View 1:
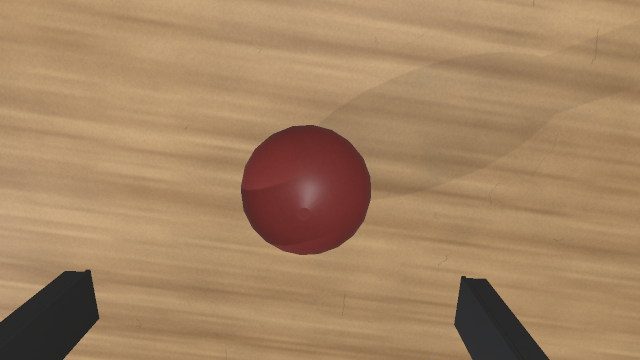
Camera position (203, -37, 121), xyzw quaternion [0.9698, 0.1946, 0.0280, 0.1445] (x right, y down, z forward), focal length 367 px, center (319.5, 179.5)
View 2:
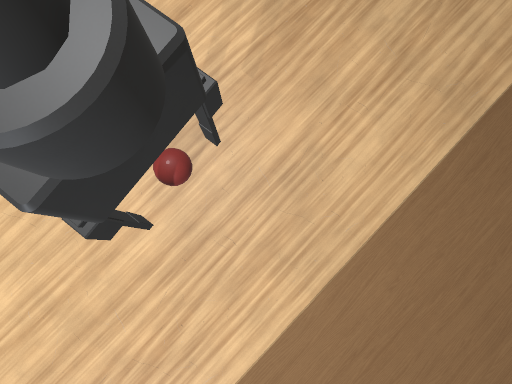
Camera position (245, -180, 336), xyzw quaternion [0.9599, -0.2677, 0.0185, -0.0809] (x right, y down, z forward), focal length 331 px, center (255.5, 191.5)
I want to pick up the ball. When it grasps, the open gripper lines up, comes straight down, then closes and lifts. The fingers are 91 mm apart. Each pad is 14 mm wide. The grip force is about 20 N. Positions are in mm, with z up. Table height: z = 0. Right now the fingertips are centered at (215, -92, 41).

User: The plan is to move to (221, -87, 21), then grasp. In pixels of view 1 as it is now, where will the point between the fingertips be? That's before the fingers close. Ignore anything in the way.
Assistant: (310, 251)

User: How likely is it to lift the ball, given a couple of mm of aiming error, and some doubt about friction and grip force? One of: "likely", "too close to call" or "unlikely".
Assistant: unlikely

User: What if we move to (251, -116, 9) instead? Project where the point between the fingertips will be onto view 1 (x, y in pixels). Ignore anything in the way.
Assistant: (356, 331)

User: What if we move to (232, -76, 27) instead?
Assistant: (360, 244)
